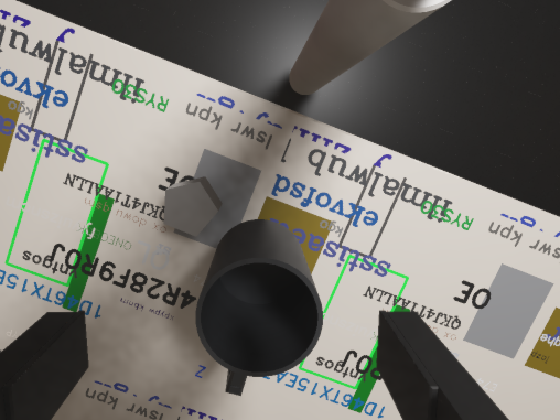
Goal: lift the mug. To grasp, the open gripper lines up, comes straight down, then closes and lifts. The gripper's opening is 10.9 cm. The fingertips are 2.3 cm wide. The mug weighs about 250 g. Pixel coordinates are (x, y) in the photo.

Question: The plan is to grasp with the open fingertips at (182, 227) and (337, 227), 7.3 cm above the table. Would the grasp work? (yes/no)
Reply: no
